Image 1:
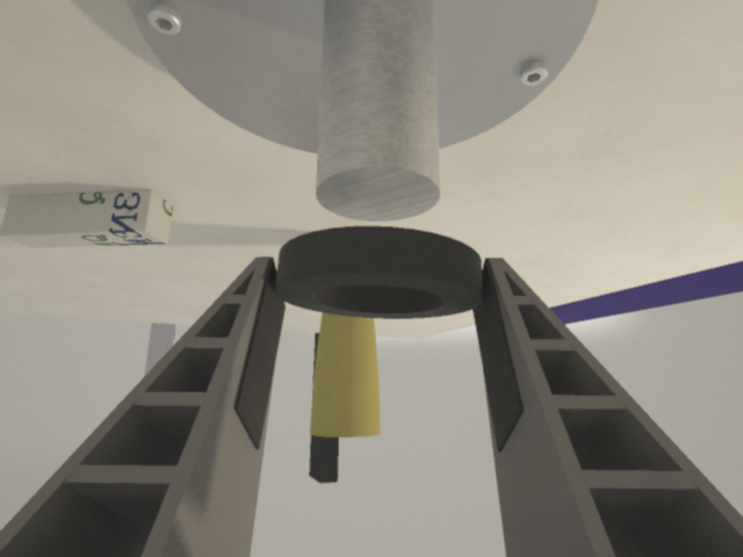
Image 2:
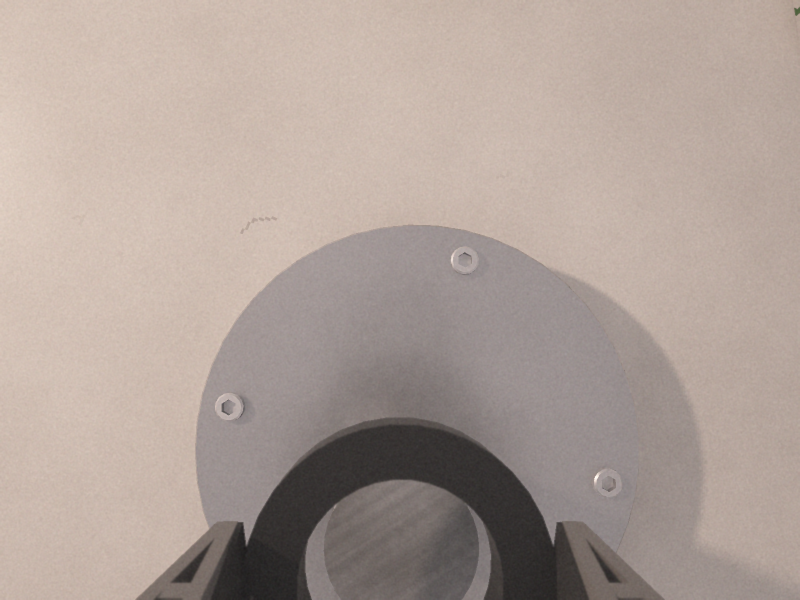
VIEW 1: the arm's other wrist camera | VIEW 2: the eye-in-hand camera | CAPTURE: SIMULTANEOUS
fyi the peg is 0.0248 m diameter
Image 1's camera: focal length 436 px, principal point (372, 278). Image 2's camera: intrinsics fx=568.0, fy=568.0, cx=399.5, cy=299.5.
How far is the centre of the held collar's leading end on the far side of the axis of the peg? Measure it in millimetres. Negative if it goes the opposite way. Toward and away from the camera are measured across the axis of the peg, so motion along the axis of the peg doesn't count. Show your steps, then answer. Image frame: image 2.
Image 2: leading end at (398, 561), peg at (401, 548)
Image 1: leading end at (379, 262), peg at (377, 197)
Let g be the gap along the axis, d the offset away from image 2's camera, and s the offset to the right in image 2
s ≈ -0.4 mm
In image 2 it looks 1.7 mm out along the axis: 0.32 g + 0.95 d + 0.01 s = 1.7
In image 1 it looks 12.6 mm out along the axis: 0.9 g - 0.43 d = 12.6
Solving: g = 12.8 mm, d = -2.5 mm
Answer: -2.5

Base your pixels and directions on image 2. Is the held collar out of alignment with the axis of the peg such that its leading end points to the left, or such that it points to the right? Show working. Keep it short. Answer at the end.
Leading end at (398, 561)
10 mm back along its center line: (401, 592)
If it were straight, that would be at (398, 592)
The difference has a component of 3.1 px to the right
At about 8.35 px/mm, that's 3.1 / 8.35 = 0.4 mm
Its back end leans asin(0.4 / 10) = 2° that way, so its leading end points to the left
Answer: Left

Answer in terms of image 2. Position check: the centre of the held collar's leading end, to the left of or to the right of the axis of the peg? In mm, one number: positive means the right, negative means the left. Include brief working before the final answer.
Leading end at (398, 561), peg at (401, 548)
Gap along the axis ≈ 12.8 mm
Pushed straight on, it lands at (398, 531)
Its miss has a component of 2.6 px to the left
Scale that way ≈ 6.27 px/mm
Offset = 2.6 / 6.27 = 0.4 mm
Answer: -0.4
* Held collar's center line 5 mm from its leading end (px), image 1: (378, 286)
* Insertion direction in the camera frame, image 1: [0.01, -0.97, 0.26]
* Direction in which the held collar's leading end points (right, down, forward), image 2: [-0.04, 0.08, 1.00]
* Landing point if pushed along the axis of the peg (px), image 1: (379, 203)

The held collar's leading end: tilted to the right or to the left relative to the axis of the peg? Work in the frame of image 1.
Right

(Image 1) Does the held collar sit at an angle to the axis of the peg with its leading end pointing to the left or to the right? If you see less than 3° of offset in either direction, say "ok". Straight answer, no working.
ok

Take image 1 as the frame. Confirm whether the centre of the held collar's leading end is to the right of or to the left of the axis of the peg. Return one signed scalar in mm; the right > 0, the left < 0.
+0.4

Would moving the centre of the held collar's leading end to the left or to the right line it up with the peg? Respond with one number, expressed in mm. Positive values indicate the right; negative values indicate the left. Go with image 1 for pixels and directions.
-0.4
